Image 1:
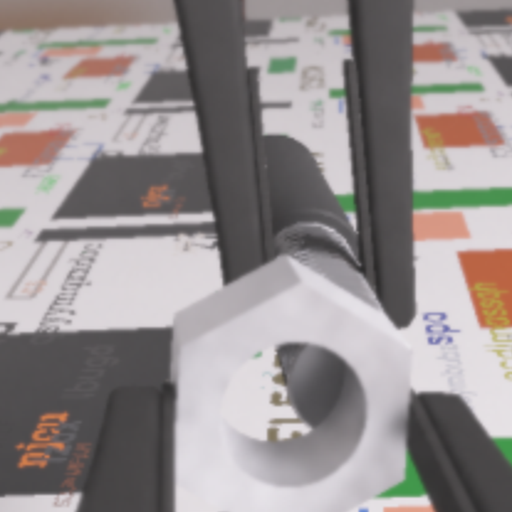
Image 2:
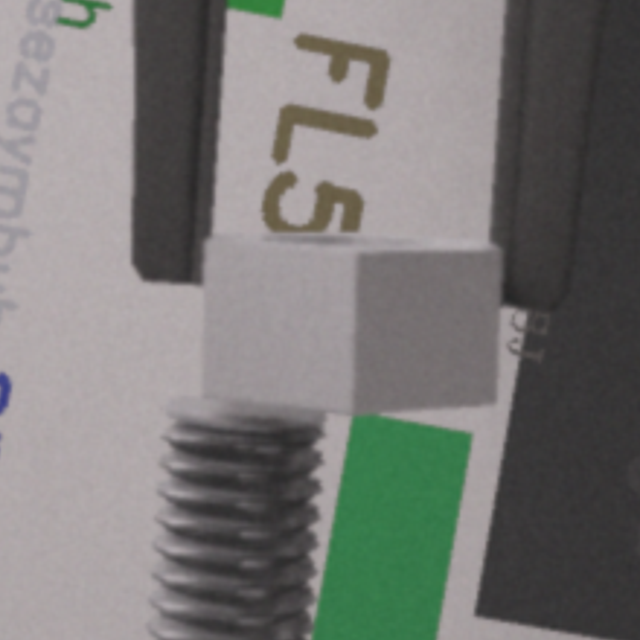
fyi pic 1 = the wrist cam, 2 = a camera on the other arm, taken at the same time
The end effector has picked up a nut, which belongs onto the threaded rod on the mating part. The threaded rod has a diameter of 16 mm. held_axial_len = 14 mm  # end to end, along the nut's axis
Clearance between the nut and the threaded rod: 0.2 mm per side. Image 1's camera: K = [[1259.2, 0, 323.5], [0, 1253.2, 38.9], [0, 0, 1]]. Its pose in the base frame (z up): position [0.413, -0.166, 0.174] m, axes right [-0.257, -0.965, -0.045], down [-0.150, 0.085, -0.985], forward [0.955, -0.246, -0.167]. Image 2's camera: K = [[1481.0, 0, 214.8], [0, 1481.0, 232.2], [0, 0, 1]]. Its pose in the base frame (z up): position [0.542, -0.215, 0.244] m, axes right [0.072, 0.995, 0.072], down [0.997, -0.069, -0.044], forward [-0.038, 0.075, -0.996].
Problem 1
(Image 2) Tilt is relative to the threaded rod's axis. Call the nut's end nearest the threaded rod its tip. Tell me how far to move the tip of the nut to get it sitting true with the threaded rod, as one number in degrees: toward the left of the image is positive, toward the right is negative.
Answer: 3°
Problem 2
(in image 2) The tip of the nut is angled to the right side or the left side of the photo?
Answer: It is angled to the right side.
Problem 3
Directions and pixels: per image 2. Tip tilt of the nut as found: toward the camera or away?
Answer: As found, the tip is tilted 3° away from the camera.
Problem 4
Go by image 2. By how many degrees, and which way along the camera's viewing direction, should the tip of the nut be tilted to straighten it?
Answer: 3° toward the camera
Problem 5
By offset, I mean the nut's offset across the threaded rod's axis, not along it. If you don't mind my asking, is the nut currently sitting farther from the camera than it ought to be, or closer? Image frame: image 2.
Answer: closer
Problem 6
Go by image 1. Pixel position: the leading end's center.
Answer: [277, 374]
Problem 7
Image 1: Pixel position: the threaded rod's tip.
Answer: [349, 382]
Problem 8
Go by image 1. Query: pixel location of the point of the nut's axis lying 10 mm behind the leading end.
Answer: [289, 403]
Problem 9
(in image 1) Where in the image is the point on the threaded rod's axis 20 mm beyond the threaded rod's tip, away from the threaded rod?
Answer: [375, 452]
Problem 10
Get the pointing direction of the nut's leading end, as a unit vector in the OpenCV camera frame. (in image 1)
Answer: [-0.17, -0.06, 0.98]
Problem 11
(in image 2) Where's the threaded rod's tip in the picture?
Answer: [245, 405]
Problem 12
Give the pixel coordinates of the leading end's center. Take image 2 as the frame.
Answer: [345, 388]
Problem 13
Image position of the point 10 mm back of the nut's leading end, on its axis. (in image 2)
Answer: [348, 280]
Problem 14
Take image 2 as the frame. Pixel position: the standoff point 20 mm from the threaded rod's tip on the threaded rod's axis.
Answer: [259, 192]
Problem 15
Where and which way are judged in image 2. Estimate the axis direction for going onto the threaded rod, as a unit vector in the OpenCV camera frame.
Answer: [-0.07, 1.00, 0.01]
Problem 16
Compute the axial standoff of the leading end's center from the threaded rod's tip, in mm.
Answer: 2
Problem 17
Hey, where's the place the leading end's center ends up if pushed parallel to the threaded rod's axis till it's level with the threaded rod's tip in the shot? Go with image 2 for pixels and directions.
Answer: [343, 415]
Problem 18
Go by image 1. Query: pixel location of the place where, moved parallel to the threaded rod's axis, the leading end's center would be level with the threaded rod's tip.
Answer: [276, 367]
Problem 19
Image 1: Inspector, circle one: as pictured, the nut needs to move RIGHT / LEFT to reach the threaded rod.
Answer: Right
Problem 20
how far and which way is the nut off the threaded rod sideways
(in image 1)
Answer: 8 mm left
